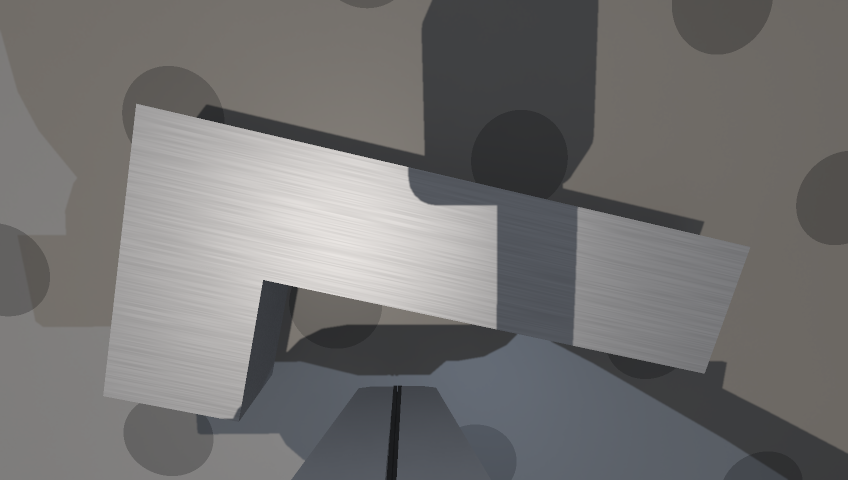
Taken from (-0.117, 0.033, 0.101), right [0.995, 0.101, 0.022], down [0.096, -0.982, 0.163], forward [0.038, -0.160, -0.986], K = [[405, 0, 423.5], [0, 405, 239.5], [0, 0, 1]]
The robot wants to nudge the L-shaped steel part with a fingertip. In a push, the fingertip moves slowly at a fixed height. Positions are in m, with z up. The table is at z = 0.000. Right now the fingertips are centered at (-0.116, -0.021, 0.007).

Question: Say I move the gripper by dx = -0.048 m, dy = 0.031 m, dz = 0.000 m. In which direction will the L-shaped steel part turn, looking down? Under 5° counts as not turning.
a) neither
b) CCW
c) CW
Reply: c

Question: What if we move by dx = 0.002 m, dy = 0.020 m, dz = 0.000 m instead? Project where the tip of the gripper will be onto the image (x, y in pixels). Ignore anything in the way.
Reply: (414, 318)
